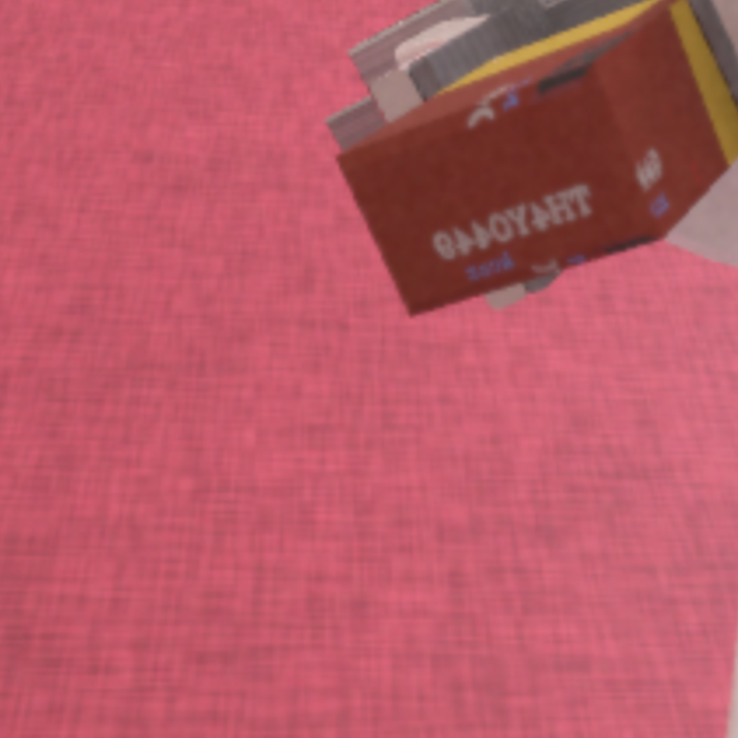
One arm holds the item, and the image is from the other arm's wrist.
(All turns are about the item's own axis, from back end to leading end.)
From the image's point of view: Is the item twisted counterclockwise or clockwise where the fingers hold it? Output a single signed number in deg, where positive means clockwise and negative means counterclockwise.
5

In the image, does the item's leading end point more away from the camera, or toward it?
Toward

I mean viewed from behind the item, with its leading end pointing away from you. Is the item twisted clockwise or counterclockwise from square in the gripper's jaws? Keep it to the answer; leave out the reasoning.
Counterclockwise

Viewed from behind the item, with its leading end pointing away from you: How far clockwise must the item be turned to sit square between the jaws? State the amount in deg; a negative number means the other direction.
5
